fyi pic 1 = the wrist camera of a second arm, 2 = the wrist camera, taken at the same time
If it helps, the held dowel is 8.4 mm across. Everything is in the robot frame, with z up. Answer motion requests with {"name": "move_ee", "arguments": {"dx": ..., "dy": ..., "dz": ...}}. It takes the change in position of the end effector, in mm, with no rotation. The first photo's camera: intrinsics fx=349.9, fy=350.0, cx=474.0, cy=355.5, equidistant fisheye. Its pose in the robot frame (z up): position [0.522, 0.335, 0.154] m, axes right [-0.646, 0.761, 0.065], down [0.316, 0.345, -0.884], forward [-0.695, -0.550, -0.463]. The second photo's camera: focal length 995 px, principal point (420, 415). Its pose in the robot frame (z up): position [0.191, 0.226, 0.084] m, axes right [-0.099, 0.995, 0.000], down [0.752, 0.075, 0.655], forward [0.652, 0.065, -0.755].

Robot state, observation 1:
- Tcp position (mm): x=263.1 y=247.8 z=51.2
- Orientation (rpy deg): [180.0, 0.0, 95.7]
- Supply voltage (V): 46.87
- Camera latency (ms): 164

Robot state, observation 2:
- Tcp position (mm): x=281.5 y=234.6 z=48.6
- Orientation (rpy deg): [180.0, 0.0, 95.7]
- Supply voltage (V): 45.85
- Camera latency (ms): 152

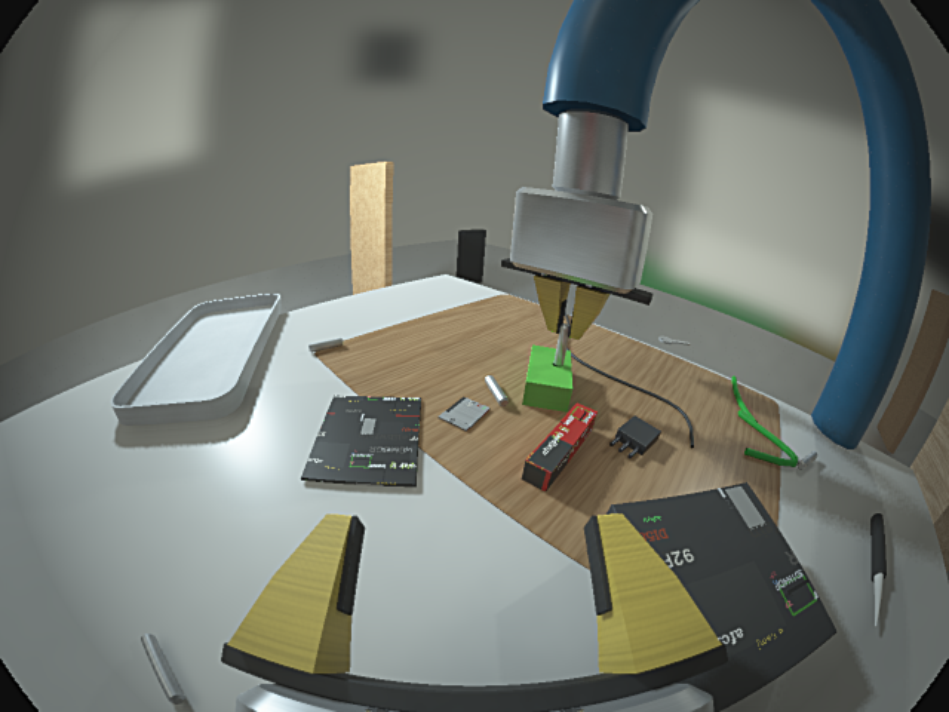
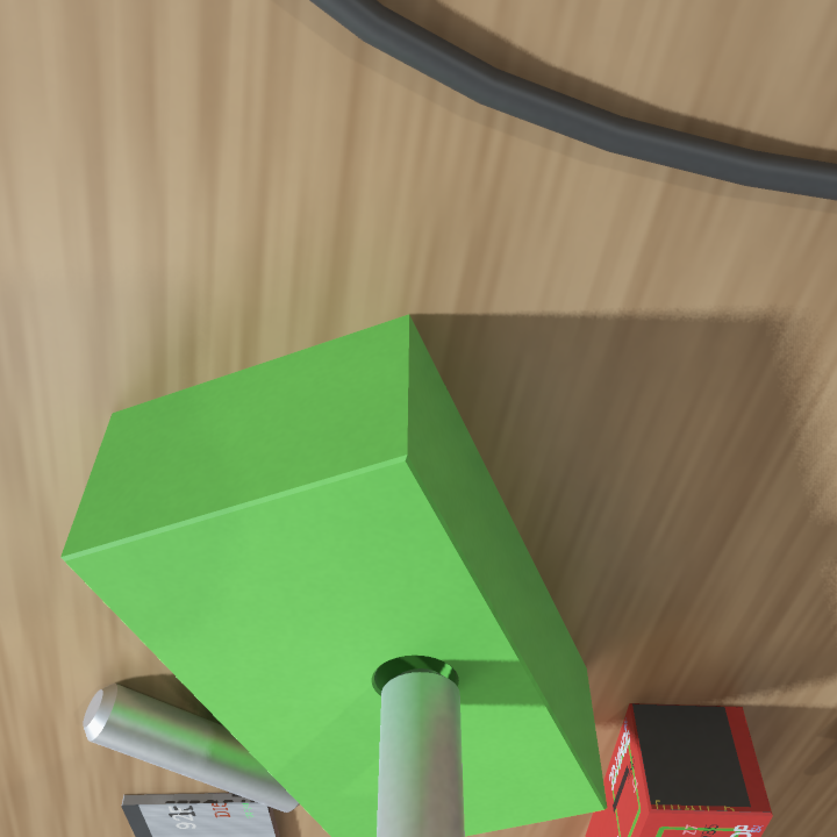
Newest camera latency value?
152 ms

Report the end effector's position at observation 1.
x=263.1 y=247.8 z=51.2

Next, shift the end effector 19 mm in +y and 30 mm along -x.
{"name": "move_ee", "arguments": {"dx": -30.0, "dy": 19.0, "dz": 0.0}}
